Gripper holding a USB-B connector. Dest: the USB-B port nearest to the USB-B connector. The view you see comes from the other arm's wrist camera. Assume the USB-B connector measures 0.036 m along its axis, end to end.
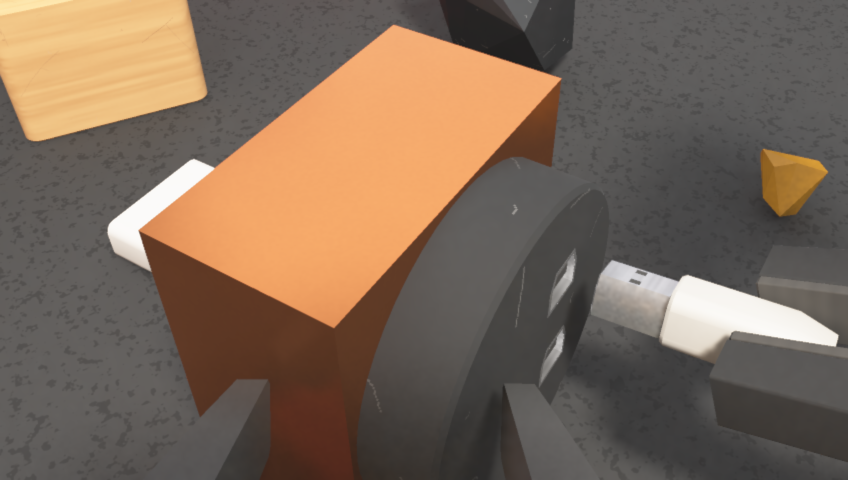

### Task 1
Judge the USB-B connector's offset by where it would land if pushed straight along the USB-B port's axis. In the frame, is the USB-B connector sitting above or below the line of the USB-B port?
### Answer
Above
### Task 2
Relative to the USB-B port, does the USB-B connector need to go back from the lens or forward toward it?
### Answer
Forward toward the lens, 3 mm.
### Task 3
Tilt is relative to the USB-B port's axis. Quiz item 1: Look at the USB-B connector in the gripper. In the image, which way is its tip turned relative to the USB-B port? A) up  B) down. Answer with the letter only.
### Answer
B
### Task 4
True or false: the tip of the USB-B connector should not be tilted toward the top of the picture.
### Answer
False
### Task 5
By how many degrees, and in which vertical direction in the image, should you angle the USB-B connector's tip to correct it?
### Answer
4° up
